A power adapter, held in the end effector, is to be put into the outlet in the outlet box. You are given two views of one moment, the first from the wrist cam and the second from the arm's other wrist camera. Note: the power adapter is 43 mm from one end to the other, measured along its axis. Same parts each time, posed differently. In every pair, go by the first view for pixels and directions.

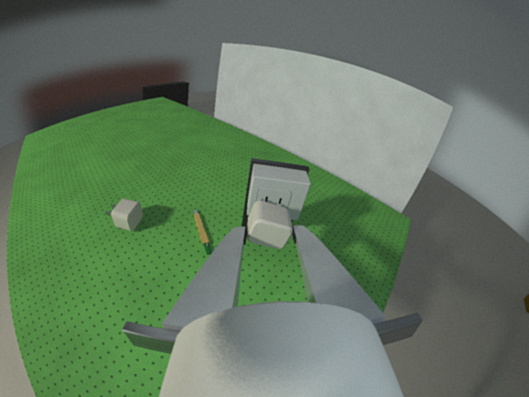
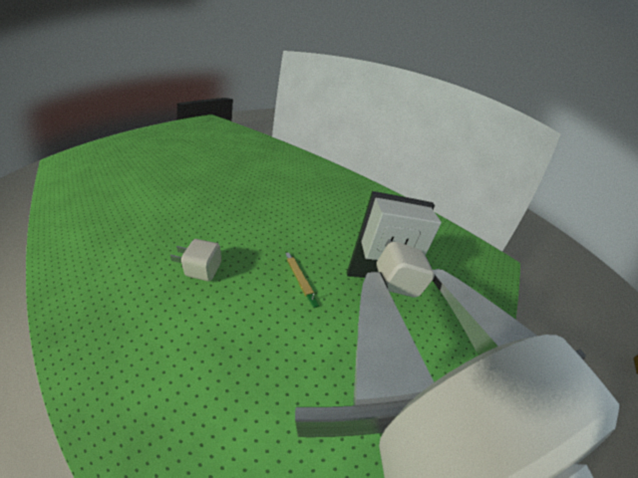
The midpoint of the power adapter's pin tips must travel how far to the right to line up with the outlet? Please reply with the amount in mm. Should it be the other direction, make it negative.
+4.8

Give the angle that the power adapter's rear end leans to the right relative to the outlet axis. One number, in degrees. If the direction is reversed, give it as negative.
0

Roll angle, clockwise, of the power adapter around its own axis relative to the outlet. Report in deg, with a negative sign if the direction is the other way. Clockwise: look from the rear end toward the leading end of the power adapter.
+11

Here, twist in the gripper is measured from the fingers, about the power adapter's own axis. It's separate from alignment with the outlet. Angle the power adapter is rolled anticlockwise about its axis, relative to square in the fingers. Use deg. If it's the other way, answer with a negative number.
-21
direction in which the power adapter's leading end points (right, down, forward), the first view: [-0.01, -0.56, 0.83]

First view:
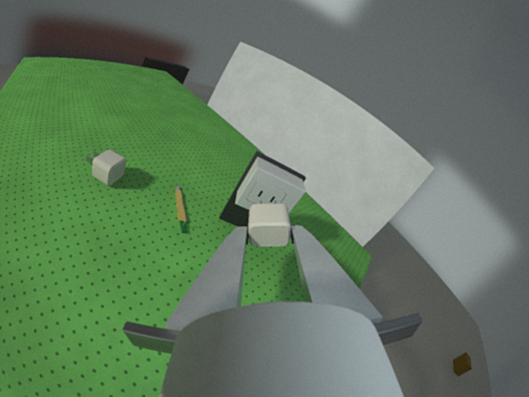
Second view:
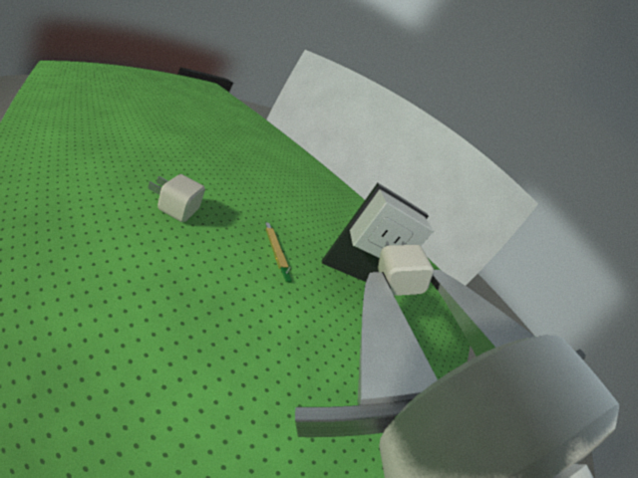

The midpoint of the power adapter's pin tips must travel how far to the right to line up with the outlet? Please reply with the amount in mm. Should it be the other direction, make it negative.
-1.3

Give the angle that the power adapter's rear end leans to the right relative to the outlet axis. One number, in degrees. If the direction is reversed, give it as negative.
0

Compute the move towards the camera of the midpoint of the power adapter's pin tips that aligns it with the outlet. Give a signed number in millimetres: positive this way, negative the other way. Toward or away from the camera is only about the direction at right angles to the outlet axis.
+2.3

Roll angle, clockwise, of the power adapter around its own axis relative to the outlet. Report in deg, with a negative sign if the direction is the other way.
-30

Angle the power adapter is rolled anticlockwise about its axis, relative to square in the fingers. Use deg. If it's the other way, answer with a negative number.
0
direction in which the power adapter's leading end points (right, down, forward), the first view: [-0.01, -0.56, 0.83]

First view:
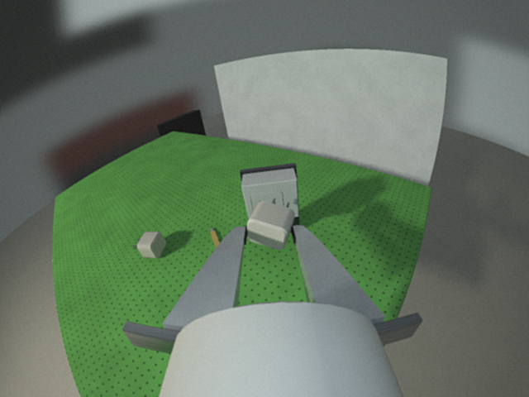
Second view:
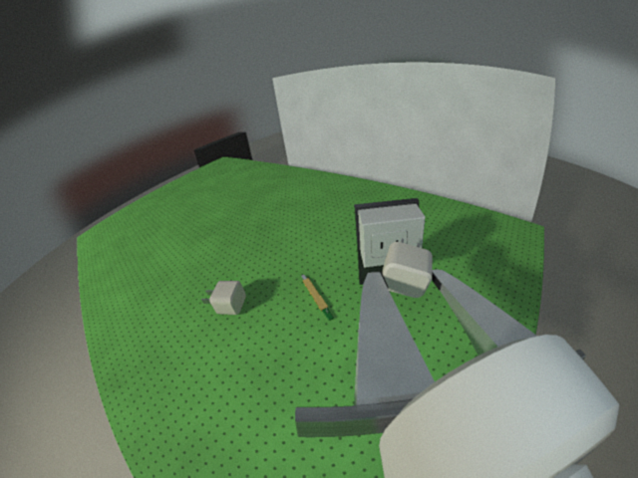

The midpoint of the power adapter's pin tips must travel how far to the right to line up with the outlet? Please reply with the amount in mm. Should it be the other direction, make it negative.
-12.6

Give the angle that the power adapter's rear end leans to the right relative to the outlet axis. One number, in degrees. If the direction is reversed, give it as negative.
-20

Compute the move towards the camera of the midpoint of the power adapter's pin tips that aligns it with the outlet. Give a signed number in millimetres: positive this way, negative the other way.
-8.8

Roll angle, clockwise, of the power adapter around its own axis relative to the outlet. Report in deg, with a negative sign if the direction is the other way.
+13

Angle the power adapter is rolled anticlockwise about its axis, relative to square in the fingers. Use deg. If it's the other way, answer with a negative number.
-6
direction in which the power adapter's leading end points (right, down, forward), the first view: [0.33, -0.57, 0.75]
